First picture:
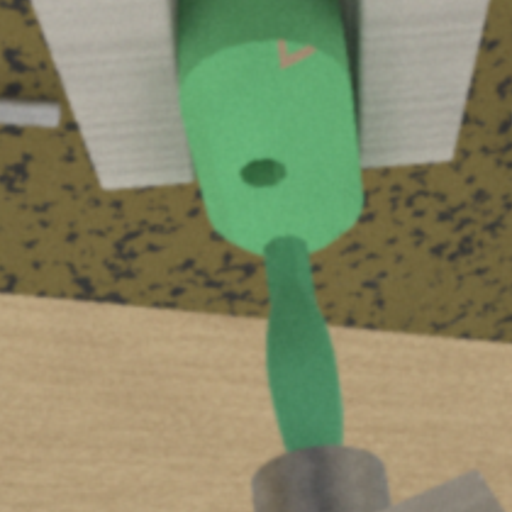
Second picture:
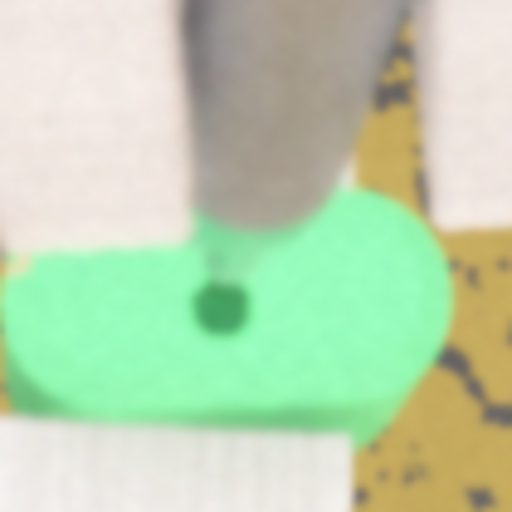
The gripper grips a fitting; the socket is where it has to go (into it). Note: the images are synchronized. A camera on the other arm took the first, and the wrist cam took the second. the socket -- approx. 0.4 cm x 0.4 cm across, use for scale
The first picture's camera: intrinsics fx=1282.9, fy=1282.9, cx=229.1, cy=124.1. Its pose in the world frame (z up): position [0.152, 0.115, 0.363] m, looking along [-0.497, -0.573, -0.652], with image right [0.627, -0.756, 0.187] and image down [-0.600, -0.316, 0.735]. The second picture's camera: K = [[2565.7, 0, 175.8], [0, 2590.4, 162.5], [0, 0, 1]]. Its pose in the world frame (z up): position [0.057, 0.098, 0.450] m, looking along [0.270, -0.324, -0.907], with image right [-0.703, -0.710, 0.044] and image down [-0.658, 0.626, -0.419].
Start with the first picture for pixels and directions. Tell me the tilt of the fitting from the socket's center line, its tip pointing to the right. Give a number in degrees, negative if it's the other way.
-2
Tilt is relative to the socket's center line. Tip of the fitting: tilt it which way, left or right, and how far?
2° to the right
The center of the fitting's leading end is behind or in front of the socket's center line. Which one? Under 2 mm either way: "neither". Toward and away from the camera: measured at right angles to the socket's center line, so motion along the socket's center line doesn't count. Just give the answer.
neither
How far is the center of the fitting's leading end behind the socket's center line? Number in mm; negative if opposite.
-0.1
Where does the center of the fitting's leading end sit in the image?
(285, 247)
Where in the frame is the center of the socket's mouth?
(263, 173)
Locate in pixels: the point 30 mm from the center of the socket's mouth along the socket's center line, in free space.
(288, 493)
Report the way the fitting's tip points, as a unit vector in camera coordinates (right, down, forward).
[-0.09, -0.76, 0.65]
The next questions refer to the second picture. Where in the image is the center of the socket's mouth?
(221, 307)
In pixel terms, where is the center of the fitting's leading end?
(229, 255)
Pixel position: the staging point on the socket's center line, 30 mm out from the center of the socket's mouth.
(260, 180)
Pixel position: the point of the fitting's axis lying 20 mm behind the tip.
(255, 150)
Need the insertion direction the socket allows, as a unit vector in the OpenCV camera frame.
[-0.05, 0.29, 0.96]
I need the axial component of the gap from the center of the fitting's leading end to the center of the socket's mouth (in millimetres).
8.3
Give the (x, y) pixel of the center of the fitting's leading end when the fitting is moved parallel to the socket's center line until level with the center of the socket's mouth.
(220, 287)
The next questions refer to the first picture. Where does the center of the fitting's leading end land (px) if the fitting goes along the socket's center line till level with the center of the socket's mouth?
(278, 171)
